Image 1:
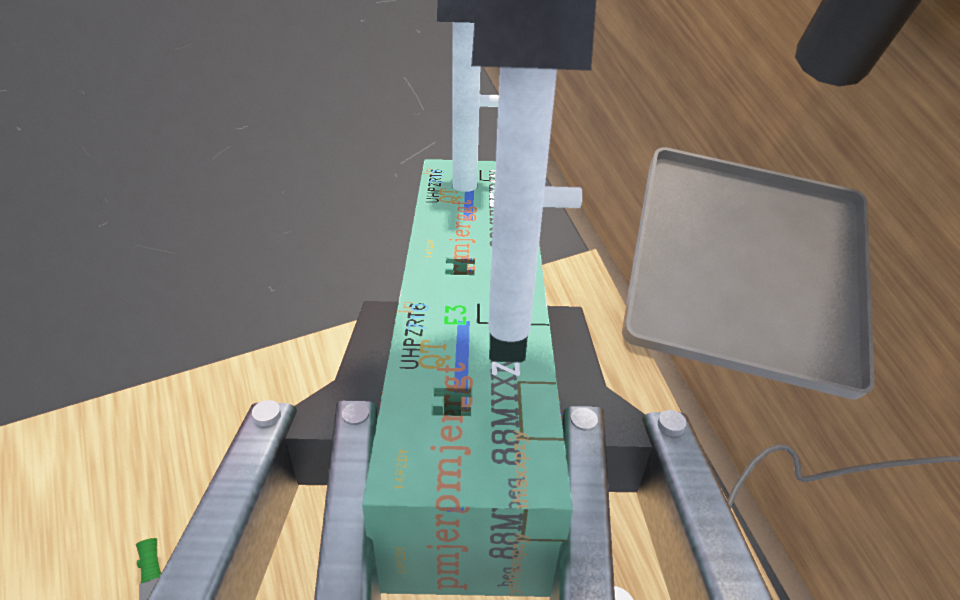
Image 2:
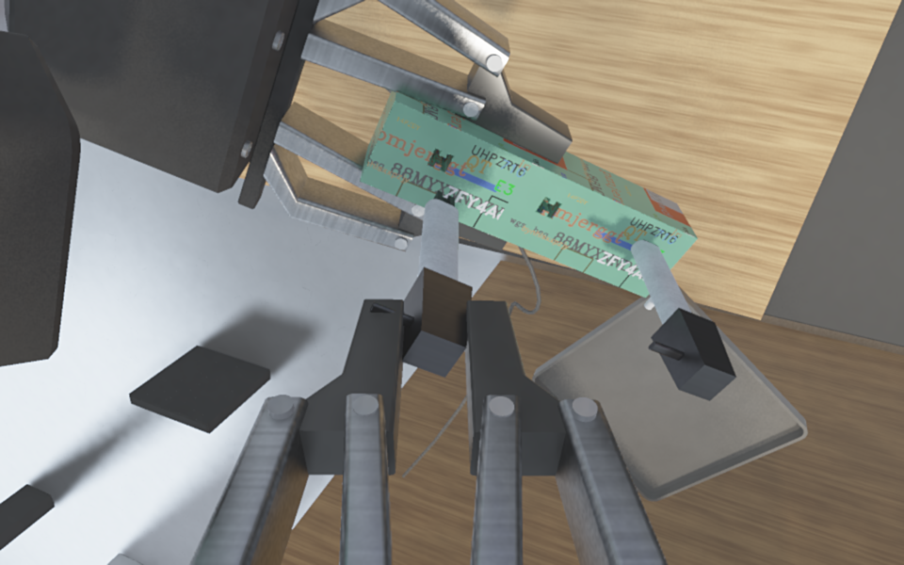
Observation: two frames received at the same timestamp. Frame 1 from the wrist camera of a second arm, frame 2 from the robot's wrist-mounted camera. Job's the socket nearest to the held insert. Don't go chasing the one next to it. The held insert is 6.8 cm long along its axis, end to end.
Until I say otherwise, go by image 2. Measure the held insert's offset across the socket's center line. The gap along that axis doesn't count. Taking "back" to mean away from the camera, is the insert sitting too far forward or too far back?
too far back
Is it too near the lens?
No
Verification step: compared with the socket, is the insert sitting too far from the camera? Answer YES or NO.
YES
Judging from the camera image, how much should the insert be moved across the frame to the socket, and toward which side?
0.6 mm toward the left
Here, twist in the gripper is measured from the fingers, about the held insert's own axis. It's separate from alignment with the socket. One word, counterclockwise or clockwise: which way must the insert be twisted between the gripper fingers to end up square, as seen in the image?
counterclockwise
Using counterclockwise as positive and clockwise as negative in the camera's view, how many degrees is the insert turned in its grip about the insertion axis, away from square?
-25°
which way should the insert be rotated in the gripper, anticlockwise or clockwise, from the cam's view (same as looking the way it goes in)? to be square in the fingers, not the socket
anticlockwise
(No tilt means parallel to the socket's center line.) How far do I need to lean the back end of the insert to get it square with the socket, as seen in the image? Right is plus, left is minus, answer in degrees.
2°
